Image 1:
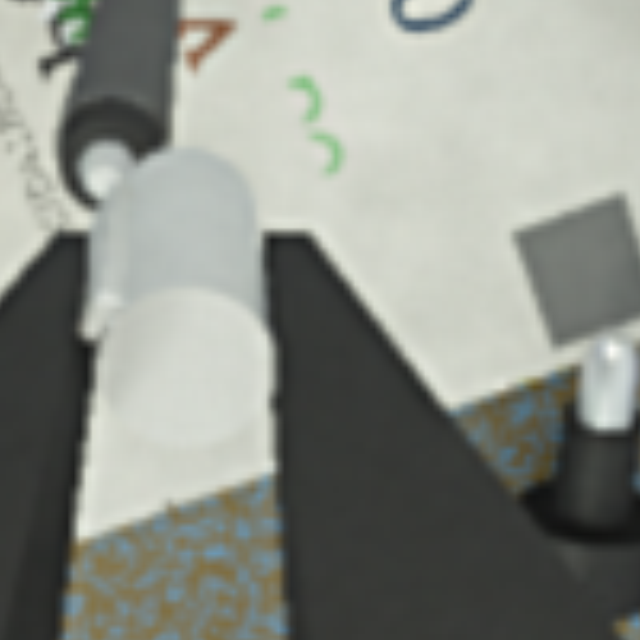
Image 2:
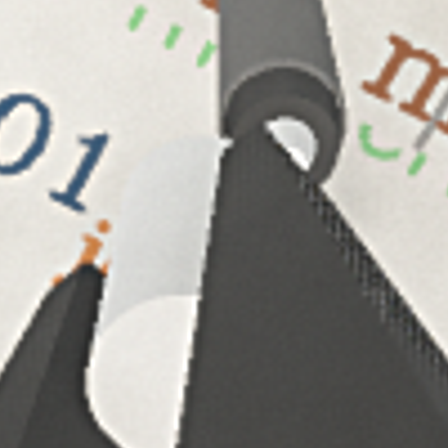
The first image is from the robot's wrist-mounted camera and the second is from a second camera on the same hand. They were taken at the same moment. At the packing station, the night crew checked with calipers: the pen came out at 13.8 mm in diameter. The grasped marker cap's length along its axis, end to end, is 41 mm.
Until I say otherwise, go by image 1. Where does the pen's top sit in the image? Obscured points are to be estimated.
(104, 183)
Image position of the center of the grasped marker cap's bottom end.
(185, 213)
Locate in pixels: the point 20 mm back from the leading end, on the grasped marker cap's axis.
(185, 280)
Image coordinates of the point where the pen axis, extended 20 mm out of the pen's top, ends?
(92, 244)
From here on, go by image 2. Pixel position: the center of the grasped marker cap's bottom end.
(201, 208)
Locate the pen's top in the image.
(287, 164)
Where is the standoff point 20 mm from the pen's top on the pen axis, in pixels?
(294, 235)
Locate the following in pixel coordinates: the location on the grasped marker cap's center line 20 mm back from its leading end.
(194, 284)
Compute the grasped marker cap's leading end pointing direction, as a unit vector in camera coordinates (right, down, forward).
[-0.01, -0.38, 0.93]
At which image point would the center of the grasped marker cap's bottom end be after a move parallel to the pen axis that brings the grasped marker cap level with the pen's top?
(201, 199)
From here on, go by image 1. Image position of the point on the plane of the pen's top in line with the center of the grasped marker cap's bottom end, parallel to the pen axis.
(185, 205)
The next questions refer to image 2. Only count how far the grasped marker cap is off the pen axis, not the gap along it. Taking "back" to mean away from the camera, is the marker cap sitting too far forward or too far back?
too far back
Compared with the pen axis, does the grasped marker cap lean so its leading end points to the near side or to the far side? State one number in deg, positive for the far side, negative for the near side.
0
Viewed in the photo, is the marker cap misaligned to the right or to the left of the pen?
Left
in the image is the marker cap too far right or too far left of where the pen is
too far left
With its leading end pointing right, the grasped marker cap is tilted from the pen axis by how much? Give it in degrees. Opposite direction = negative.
1
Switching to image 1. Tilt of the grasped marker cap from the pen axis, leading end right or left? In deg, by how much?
1 degree left
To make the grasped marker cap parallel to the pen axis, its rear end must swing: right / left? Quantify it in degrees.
1 degree left
